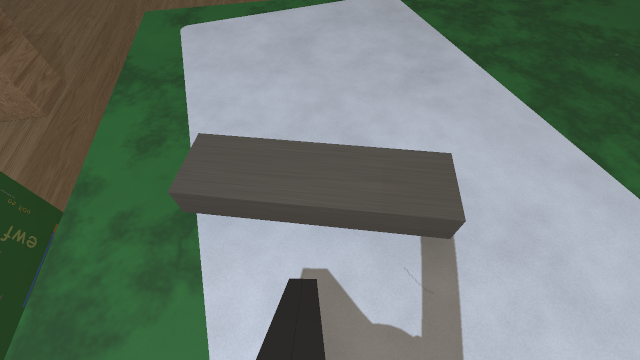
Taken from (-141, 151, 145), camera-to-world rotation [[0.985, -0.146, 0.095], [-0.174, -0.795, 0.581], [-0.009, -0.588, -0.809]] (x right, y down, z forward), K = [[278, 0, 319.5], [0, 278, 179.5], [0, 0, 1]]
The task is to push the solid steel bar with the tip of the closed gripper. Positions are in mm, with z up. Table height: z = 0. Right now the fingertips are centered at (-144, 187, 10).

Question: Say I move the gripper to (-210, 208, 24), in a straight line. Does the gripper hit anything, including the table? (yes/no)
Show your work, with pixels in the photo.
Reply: Path of the gripper's tip: (303, 288) to (148, 257)
Height above the table: 10 mm to 24 mm
Nothing is in the way.
Answer: no

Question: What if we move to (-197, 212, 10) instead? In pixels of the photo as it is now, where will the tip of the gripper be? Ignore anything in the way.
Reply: (189, 256)
